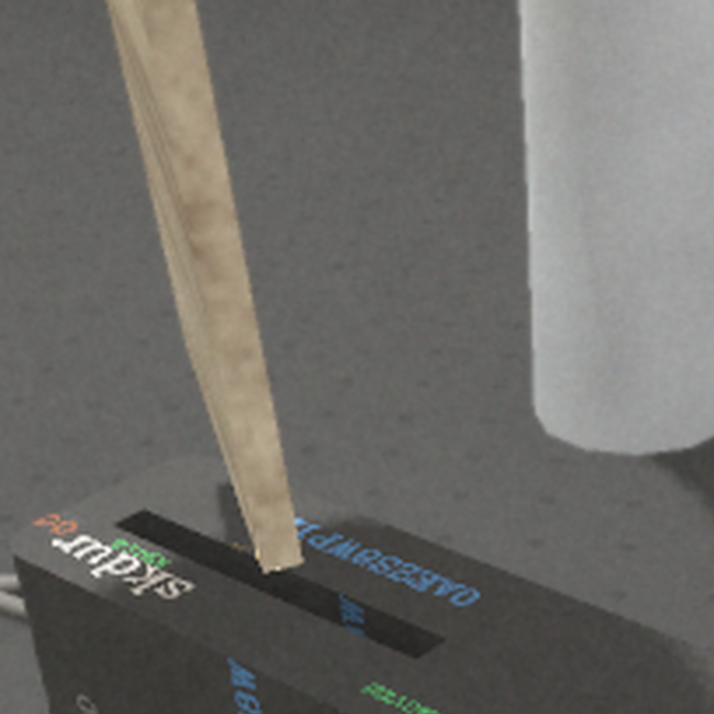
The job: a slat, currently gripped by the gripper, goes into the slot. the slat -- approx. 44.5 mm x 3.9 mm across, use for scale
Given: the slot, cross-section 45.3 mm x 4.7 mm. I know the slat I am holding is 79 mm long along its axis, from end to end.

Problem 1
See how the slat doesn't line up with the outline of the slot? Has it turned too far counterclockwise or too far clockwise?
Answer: clockwise
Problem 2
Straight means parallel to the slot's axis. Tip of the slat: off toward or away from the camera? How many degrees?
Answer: Away, 7.2°
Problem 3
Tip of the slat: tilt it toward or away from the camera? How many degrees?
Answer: Toward, 7.2°
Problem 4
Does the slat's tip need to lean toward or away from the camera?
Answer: It needs to lean toward the camera.
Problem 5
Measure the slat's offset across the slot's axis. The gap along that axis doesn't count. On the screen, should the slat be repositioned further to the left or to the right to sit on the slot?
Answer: It should be repositioned further to the right.
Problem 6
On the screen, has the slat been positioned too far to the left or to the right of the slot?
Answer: It has been positioned too far to the left.
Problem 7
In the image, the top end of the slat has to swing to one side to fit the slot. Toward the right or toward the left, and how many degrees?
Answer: Toward the right, 3.4°
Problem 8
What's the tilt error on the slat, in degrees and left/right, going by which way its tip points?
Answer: 3.4° right
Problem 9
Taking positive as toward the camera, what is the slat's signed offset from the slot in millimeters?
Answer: -6 mm
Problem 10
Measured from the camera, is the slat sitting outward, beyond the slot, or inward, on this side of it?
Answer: Outward
